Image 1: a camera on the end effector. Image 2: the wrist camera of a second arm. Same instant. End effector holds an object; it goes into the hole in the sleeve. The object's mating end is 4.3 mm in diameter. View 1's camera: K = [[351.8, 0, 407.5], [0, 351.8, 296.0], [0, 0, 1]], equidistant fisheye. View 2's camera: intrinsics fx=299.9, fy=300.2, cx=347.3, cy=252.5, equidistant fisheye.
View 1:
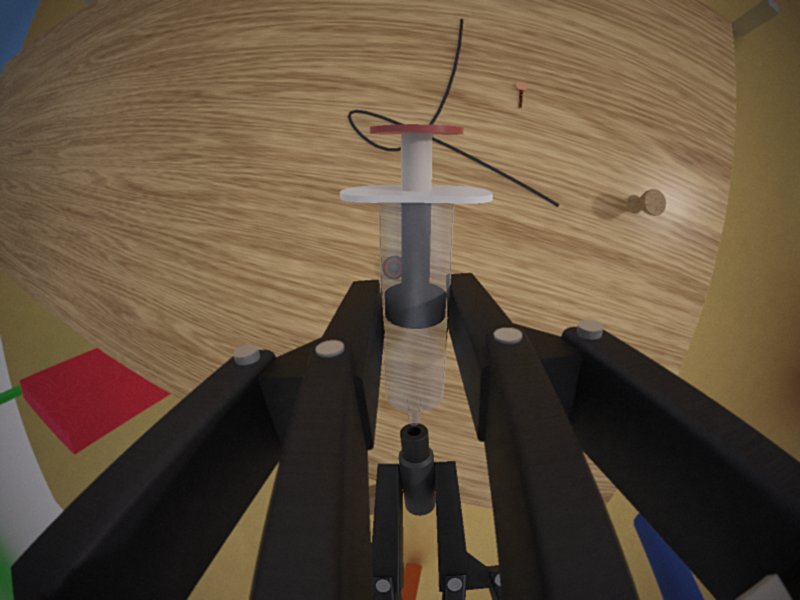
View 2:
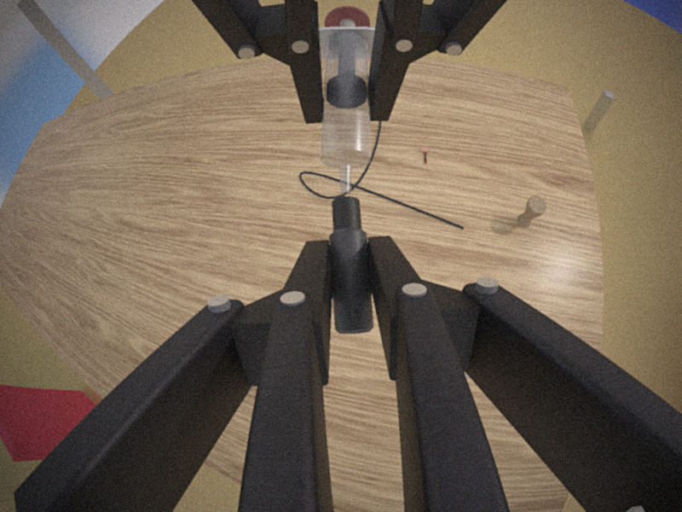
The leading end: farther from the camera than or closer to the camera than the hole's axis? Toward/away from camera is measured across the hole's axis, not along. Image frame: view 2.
farther

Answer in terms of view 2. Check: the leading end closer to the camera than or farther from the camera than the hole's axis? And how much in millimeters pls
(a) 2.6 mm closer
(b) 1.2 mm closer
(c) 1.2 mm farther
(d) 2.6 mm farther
c

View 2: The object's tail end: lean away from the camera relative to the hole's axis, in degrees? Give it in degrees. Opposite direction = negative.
-3.5

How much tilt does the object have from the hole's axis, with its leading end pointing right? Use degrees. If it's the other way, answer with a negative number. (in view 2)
-4.2

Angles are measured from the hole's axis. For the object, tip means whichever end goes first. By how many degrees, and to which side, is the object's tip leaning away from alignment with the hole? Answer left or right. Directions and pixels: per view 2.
4.2 degrees, left
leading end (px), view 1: (413, 421)
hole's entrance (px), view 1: (413, 431)
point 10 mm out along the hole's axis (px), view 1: (412, 408)
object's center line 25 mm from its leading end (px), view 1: (414, 360)
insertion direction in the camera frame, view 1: [0.07, 0.93, 0.36]
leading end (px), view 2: (345, 193)
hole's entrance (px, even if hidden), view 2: (345, 200)
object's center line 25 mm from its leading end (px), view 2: (346, 130)
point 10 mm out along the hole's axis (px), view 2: (343, 174)
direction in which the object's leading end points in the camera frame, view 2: [-0.01, 0.99, -0.11]
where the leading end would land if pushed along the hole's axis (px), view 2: (346, 202)
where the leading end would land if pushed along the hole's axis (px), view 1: (414, 429)

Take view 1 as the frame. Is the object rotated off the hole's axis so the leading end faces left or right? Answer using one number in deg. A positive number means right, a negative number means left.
-4.0

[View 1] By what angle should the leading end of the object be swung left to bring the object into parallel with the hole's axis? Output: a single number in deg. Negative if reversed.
-4.0

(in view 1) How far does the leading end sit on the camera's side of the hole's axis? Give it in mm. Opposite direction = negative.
-1.2

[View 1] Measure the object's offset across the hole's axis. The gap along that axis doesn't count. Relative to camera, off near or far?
Far

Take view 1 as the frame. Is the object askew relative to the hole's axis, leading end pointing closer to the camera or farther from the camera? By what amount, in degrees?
3.8° farther
